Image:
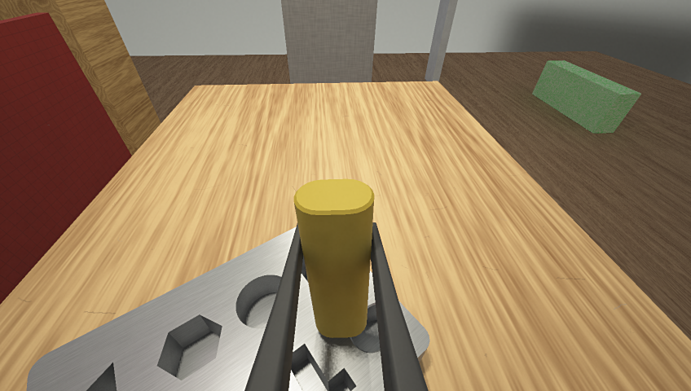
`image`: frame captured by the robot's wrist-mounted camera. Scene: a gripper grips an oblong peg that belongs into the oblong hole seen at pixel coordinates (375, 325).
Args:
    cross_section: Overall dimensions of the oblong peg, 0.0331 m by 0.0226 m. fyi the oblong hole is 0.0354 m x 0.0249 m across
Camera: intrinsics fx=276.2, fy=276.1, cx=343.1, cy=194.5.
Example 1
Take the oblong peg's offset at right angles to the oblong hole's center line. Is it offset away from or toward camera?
Toward
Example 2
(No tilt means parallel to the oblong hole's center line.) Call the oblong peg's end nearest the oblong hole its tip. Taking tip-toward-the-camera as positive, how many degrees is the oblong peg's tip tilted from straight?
2 degrees
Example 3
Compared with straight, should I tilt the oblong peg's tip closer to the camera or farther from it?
Farther from the camera.
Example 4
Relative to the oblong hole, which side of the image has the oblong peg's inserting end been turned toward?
Right
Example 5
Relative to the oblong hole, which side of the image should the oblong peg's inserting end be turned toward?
Left
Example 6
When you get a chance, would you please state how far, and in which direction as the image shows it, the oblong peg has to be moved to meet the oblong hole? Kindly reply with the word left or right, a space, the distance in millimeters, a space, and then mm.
right 22 mm
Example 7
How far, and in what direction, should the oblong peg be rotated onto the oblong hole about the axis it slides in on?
36 degrees counterclockwise
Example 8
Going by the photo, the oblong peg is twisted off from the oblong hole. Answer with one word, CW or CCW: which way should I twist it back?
CCW
